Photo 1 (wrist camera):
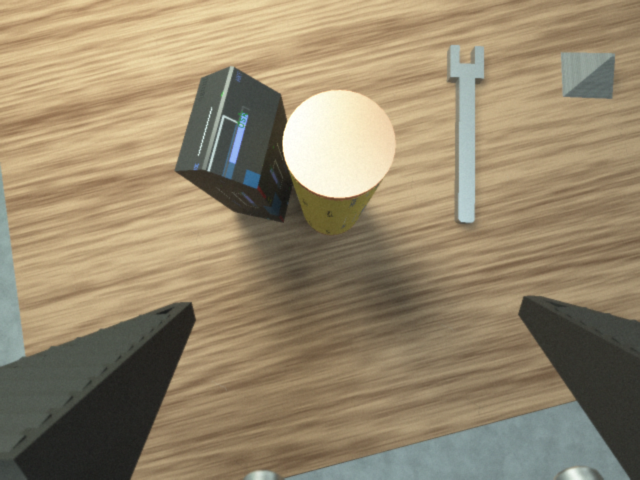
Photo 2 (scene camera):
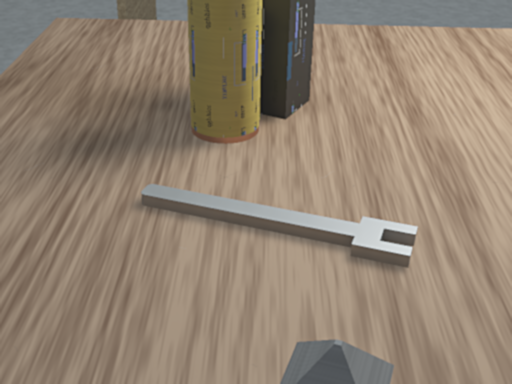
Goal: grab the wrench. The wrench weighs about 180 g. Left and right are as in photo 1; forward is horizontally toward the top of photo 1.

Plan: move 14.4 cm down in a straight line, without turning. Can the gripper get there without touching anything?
Yes.
